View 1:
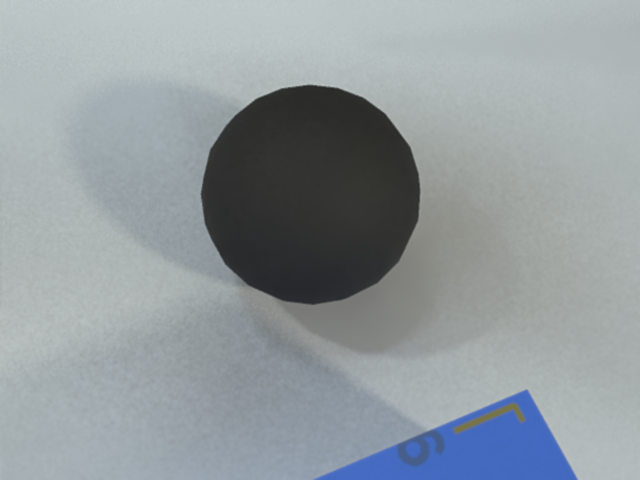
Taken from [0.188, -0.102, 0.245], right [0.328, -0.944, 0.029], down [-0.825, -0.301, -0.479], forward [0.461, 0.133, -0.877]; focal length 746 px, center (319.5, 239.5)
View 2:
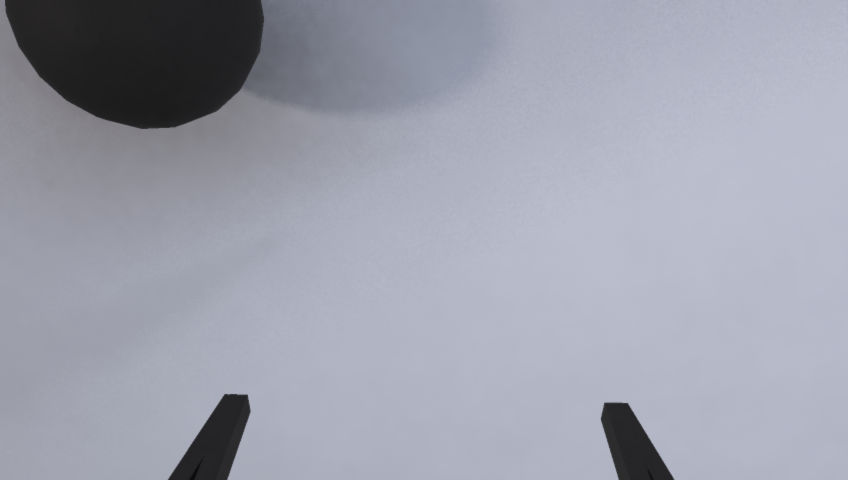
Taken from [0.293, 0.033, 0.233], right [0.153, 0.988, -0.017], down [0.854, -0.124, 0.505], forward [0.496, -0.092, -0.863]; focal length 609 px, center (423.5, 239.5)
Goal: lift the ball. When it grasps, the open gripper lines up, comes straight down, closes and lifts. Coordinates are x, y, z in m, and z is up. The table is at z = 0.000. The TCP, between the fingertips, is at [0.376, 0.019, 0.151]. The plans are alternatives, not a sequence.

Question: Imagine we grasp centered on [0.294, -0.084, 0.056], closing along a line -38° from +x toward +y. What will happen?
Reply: A finger catches its edge, and pushes it aside.

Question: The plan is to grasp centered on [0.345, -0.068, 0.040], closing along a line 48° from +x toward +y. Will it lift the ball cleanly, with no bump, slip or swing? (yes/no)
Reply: no
